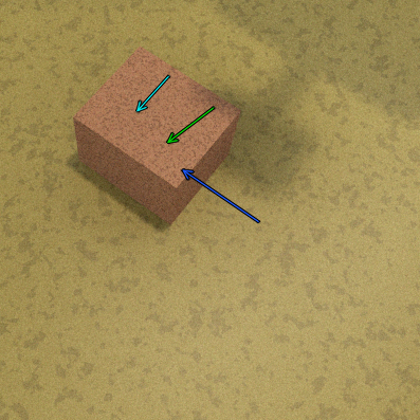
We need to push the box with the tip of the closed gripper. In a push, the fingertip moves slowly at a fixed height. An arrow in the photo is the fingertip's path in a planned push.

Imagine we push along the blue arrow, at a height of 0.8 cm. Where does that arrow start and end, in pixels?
From (258, 221) to (183, 170)

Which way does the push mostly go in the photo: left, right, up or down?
left

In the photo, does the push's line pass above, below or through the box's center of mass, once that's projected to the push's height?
Through it

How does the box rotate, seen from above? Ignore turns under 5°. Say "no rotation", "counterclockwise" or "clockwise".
no rotation
